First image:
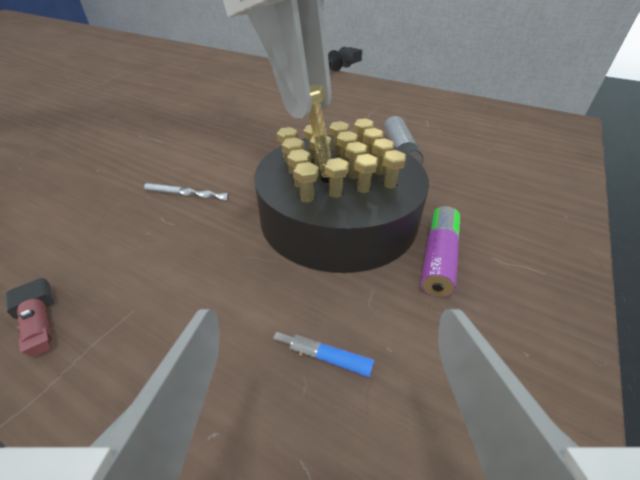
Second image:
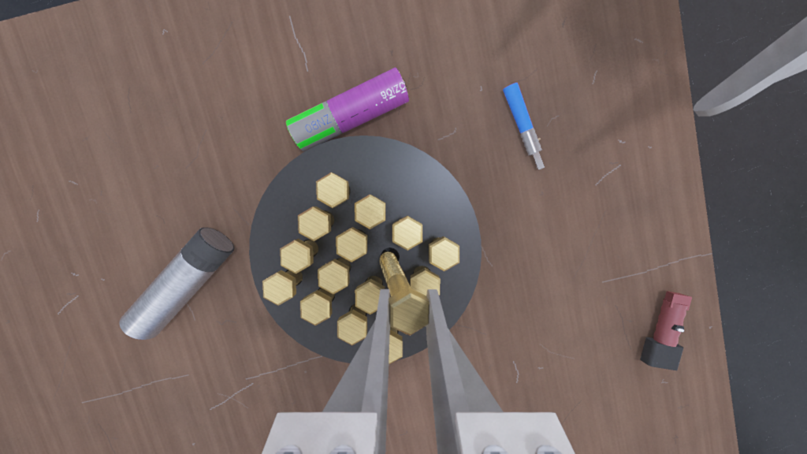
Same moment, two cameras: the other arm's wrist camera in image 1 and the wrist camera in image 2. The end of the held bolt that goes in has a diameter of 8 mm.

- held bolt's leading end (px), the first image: [328, 173]
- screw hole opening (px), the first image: [327, 179]
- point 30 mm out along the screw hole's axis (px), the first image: [328, 134]
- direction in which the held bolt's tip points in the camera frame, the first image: [0.19, 0.70, 0.69]
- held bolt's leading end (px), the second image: [387, 259]
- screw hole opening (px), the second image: [389, 256]
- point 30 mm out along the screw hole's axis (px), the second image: [387, 272]
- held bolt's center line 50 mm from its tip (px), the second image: [408, 309]
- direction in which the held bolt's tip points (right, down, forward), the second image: [-0.17, -0.22, 0.96]
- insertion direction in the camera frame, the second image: [0.00, -0.11, 0.99]
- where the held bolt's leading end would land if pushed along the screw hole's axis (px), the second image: [387, 258]
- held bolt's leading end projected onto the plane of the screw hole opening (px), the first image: [327, 178]
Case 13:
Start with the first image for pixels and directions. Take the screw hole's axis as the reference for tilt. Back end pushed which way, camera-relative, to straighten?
Away from the camera.
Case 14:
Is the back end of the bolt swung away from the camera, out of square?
No
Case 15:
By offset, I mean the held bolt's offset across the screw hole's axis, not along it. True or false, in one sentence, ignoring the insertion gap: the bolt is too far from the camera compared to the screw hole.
True, it is too far from the camera.
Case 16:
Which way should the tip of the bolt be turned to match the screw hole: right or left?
Left
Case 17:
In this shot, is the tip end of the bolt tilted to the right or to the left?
It's tilted to the right.
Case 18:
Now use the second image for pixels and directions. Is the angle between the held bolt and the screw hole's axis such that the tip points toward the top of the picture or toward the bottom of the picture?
up
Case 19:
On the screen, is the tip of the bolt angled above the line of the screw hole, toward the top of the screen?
Yes
